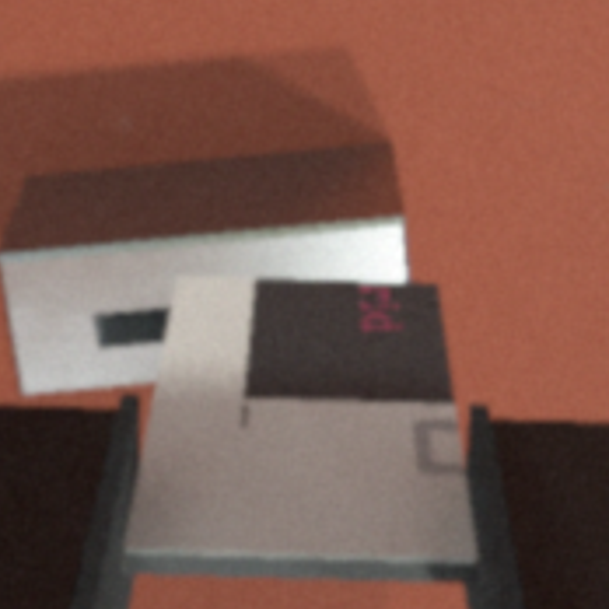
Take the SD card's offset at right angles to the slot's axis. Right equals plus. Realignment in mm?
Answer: -8.8 mm

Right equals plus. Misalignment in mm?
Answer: 8.8 mm

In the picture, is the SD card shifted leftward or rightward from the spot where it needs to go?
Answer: It's shifted rightward.

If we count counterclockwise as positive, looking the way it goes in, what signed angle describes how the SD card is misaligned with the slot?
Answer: -7°

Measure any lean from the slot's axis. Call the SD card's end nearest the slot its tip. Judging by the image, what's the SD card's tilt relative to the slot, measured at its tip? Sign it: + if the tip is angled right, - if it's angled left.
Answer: 2°

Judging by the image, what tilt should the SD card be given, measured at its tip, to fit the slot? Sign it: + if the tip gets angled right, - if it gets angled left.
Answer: -2°

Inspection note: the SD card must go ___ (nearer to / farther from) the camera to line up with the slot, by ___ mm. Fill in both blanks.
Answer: Farther from, 14.0 mm
